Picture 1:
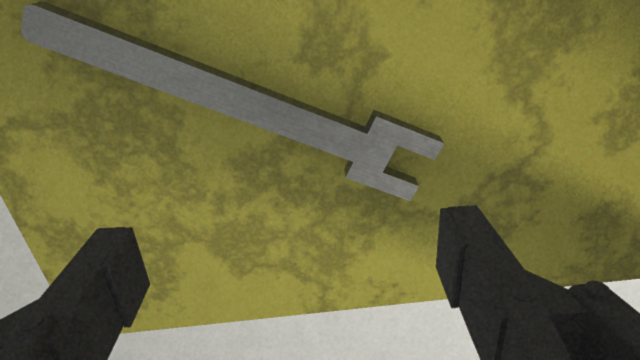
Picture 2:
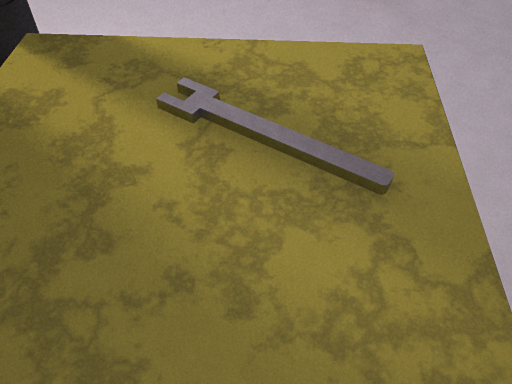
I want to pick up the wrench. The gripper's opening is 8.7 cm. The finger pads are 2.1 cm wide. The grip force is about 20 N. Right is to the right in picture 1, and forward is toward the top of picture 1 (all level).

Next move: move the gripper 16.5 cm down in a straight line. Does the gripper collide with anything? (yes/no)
yes
